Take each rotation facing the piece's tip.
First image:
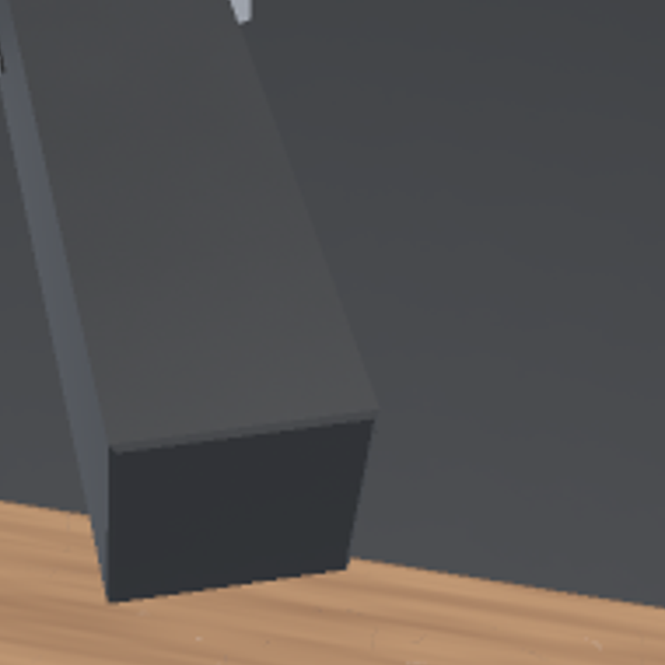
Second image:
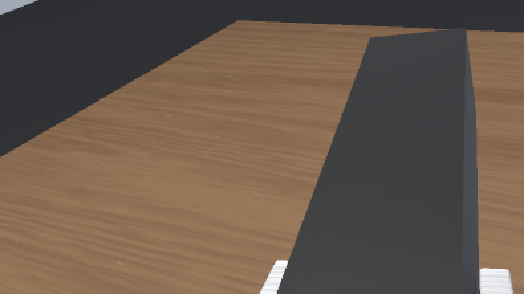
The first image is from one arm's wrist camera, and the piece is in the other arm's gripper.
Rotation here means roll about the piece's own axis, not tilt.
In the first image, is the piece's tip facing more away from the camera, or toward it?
toward
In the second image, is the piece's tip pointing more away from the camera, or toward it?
away
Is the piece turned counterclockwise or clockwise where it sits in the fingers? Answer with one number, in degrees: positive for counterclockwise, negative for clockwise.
-8
